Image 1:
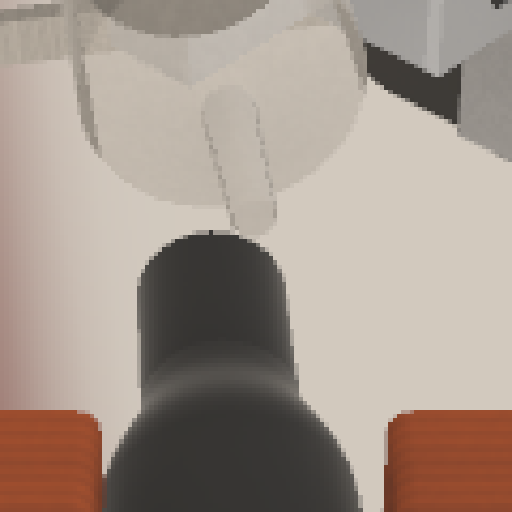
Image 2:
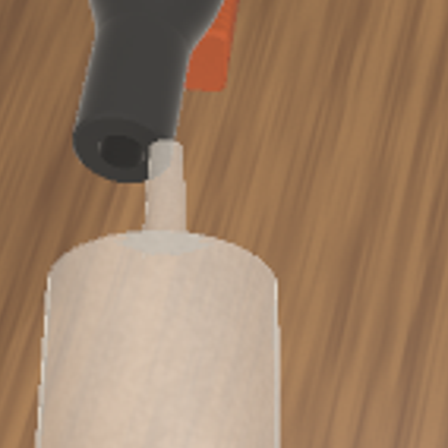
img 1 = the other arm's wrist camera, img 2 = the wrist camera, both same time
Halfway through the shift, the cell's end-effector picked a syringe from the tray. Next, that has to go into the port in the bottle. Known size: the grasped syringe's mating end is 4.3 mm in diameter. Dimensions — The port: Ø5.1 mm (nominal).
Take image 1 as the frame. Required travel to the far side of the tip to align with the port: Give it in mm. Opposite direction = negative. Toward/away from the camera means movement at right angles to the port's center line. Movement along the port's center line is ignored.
4.8

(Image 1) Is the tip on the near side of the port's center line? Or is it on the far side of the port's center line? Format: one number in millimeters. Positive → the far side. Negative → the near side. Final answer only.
-4.8

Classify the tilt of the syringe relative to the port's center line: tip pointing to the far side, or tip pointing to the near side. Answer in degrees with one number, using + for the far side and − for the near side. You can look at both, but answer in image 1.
7

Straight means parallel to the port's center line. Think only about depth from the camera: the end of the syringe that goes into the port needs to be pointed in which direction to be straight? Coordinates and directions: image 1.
Toward the camera

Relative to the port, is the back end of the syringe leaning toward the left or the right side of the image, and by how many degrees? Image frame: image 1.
Toward the left side, 5 degrees

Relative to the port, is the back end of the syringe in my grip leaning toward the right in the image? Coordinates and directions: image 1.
No

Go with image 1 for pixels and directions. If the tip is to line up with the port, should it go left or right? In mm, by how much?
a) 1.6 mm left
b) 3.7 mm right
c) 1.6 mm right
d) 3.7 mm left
d

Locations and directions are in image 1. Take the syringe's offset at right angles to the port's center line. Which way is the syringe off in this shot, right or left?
It's off to the right.

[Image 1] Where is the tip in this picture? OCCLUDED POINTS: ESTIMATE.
[254, 217]

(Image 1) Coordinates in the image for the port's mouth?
[211, 293]

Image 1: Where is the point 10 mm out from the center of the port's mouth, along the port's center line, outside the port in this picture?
[205, 222]

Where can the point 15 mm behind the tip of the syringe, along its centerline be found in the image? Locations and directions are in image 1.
[225, 97]

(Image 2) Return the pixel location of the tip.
[166, 150]

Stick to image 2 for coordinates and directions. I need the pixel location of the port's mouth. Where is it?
[121, 152]

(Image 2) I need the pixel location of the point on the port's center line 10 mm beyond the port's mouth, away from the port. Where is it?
[105, 228]

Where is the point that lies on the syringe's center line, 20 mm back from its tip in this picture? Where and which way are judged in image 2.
[161, 327]

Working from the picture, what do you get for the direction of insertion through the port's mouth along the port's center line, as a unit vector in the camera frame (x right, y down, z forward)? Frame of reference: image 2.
[0.14, -0.91, 0.39]

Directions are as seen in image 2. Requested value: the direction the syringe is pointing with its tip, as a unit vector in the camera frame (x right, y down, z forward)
[0.03, -0.95, 0.31]

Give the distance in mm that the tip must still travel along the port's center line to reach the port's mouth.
1.9 mm

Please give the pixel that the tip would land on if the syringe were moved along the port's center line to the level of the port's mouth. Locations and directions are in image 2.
[169, 136]

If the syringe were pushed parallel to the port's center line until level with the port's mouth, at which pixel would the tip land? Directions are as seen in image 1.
[256, 230]

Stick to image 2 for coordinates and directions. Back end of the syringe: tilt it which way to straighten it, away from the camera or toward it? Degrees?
Toward the camera, 4°
